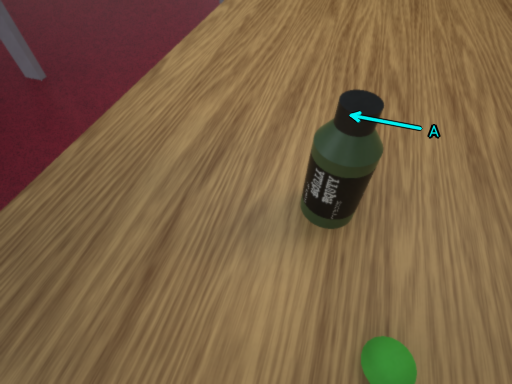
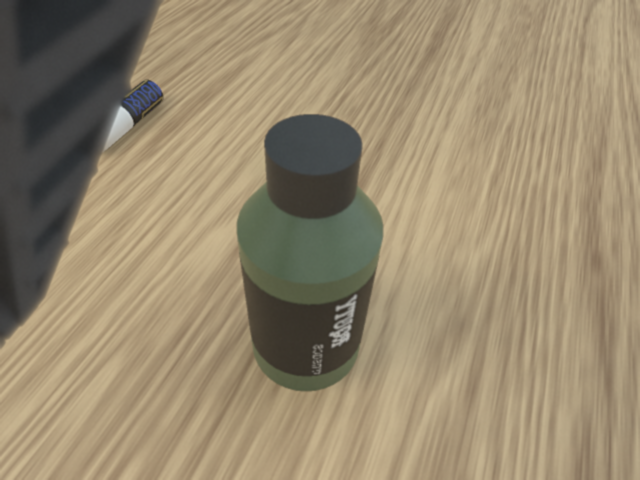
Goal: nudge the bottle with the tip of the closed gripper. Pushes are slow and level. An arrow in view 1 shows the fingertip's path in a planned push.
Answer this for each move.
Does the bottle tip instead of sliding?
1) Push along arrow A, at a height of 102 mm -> Yes.
